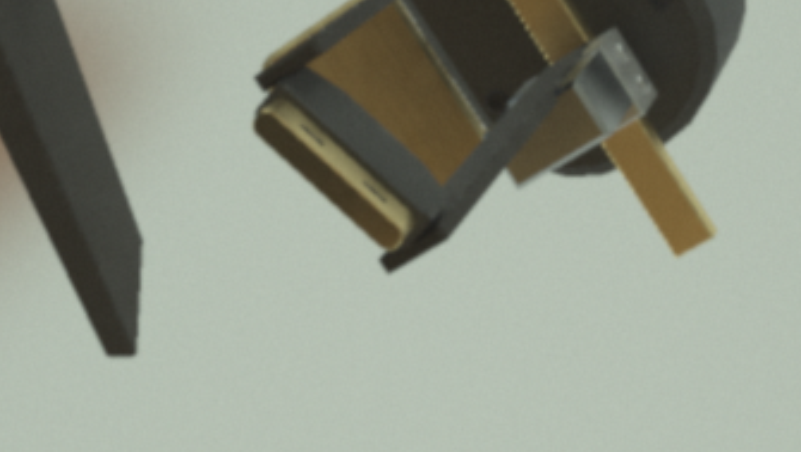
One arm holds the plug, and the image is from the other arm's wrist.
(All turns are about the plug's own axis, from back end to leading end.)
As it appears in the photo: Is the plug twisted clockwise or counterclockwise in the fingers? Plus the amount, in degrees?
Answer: 15° counterclockwise
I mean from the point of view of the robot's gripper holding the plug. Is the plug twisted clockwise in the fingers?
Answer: yes
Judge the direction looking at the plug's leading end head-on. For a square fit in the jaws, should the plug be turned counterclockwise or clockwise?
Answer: clockwise
